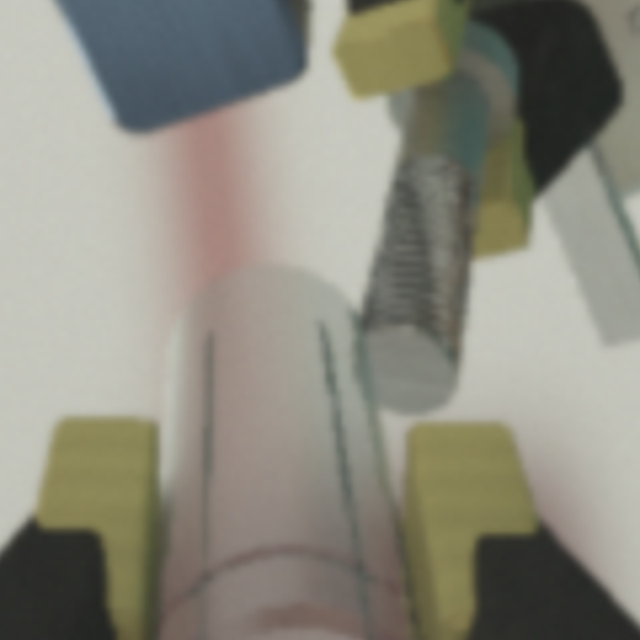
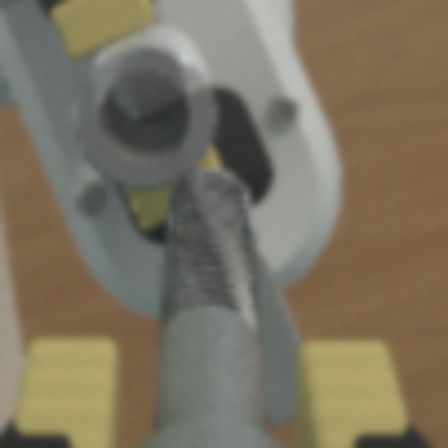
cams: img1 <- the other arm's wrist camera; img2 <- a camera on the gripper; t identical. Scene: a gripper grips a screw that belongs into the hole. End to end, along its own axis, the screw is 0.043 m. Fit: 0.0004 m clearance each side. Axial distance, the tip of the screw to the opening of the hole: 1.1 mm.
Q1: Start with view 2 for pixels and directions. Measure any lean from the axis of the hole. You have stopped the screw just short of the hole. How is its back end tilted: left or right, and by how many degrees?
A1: Left, 2°

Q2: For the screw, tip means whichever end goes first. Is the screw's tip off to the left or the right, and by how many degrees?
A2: The right, 2°

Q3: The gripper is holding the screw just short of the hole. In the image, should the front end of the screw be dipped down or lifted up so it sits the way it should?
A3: down

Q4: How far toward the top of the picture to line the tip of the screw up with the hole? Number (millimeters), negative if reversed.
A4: +7.9

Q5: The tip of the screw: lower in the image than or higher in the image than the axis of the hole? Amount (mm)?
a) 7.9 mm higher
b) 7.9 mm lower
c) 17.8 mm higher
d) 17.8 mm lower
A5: b

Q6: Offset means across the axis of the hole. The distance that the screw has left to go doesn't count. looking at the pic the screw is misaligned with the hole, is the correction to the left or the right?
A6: to the left
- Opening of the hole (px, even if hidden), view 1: (268, 352)
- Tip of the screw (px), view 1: (403, 374)
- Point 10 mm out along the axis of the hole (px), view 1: (263, 276)
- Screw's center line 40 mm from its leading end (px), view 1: (452, 85)
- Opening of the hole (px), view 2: (145, 117)
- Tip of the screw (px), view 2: (208, 204)
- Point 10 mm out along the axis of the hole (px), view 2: (143, 134)
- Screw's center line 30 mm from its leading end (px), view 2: (210, 431)
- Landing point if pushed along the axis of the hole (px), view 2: (208, 201)
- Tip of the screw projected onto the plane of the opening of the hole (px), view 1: (405, 383)

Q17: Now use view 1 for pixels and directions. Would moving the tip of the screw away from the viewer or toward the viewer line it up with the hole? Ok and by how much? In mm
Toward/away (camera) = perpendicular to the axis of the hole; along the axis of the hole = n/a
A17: Toward, 3.9 mm
